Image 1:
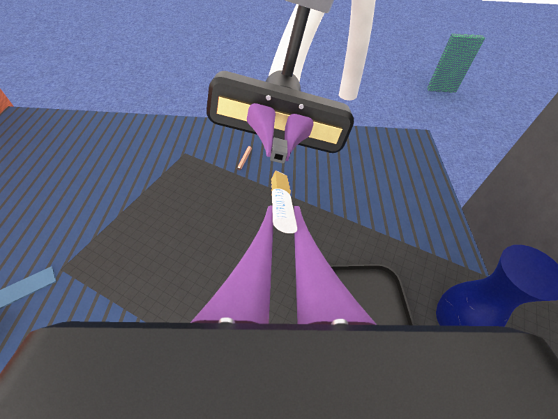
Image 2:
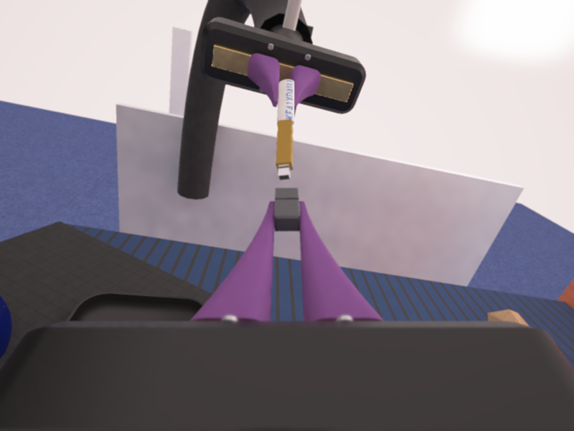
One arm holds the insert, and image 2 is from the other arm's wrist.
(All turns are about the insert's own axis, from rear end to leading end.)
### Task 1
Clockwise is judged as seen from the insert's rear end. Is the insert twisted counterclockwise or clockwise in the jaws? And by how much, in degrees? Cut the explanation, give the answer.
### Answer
25 degrees clockwise
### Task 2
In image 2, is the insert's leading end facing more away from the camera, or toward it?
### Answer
toward
